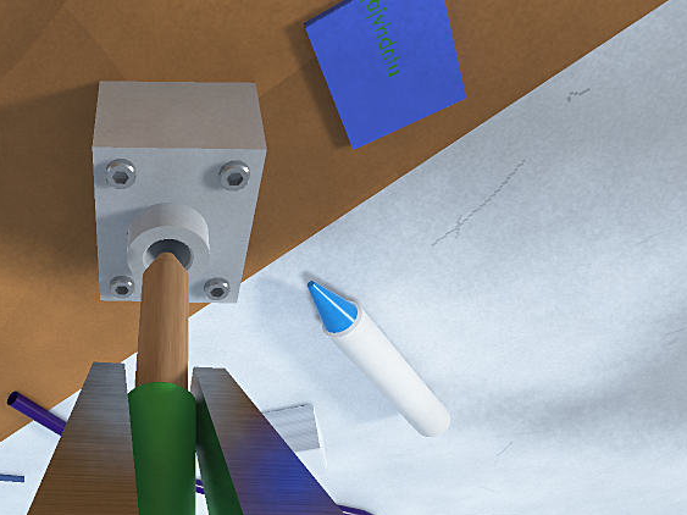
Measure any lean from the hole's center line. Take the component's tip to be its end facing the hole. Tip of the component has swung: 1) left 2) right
2
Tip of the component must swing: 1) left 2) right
1
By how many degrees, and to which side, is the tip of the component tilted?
2° to the right
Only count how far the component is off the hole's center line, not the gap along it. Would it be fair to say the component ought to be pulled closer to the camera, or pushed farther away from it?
pushed
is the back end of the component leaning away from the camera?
yes
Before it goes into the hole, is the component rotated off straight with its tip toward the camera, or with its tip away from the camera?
It's rotated with its tip toward the camera.
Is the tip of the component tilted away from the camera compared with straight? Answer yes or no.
no
